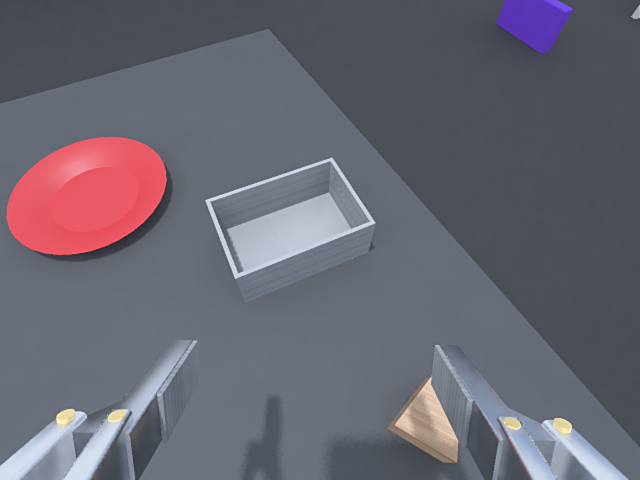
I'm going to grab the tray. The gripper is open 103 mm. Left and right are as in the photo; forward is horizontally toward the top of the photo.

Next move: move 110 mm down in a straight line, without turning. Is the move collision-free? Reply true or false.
true
